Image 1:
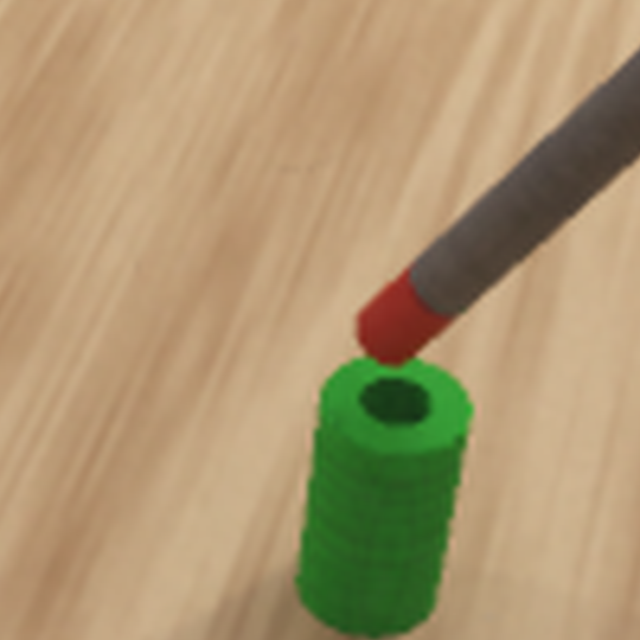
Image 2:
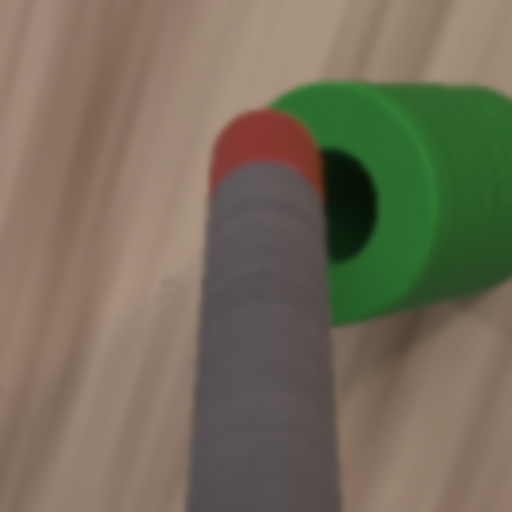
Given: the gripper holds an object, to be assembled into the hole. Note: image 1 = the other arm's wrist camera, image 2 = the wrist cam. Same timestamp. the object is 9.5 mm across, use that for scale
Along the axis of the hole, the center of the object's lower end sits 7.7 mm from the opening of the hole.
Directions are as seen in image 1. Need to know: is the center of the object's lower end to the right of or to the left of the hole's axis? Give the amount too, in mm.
Left, 3.4 mm
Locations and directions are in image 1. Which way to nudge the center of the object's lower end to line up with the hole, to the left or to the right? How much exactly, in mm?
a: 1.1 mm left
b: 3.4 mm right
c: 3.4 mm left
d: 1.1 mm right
b
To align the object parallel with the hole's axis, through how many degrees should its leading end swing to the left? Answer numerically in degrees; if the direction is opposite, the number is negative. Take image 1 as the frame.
-28
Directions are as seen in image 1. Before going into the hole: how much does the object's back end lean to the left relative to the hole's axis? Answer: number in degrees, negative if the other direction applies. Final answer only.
-28
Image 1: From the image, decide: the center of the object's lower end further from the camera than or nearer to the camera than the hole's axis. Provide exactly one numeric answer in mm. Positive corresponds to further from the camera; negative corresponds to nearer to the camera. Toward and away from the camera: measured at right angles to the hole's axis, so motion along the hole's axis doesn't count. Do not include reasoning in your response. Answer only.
3.0
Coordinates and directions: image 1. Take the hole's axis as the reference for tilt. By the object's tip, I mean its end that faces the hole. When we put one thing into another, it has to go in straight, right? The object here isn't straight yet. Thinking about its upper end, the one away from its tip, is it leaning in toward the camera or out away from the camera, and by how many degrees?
In toward the camera, 10 degrees.
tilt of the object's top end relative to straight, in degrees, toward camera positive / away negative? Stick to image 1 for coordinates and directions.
+10°
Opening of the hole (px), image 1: (396, 401)
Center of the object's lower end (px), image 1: (379, 340)
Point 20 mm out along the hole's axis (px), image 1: (415, 285)
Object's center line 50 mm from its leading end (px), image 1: (614, 126)
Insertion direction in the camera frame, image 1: [-0.02, 0.72, 0.70]
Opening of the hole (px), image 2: (327, 207)
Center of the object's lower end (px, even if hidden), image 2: (265, 163)
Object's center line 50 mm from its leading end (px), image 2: (264, 413)
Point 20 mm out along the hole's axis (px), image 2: (228, 218)
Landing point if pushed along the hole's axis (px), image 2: (302, 160)
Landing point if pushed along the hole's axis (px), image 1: (373, 383)
